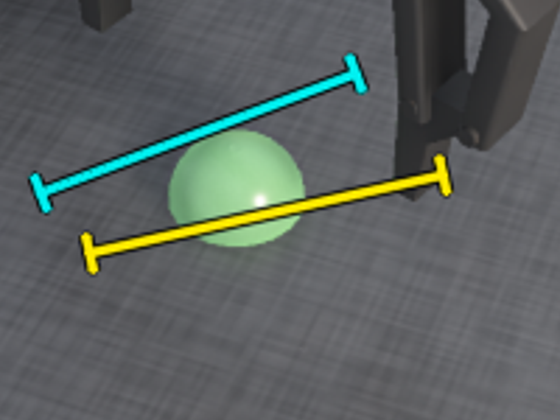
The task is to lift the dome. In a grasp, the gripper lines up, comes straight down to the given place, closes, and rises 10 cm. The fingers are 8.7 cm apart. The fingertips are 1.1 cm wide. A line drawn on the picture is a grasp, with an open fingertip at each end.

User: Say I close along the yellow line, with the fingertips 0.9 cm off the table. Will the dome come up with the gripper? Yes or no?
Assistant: No
